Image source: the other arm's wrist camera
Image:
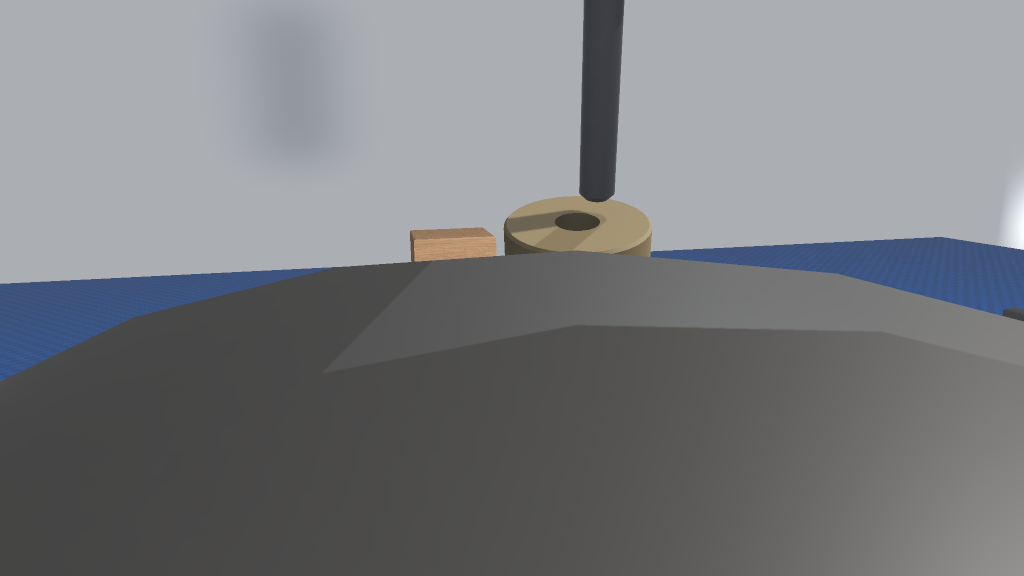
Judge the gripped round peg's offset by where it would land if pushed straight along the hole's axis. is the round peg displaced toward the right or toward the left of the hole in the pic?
toward the right
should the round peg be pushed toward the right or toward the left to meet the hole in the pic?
toward the left
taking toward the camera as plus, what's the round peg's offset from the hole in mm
-3.1 mm
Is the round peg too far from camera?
Yes
